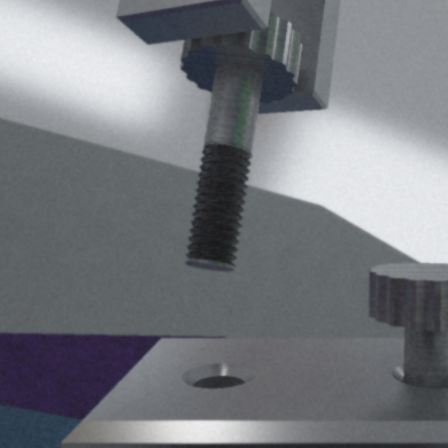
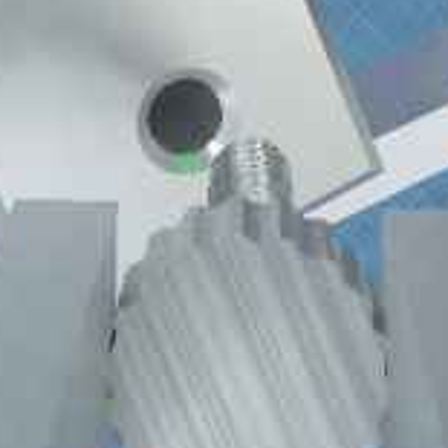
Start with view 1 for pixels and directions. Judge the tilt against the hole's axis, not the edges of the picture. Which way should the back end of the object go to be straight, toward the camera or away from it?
Toward the camera, by 15°.
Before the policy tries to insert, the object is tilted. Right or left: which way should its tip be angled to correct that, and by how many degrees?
Right, 9 degrees
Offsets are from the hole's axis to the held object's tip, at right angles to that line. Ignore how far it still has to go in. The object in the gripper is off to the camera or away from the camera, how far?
To the camera, 1.1 mm.
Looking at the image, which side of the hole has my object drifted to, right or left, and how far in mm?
Left, 1.1 mm
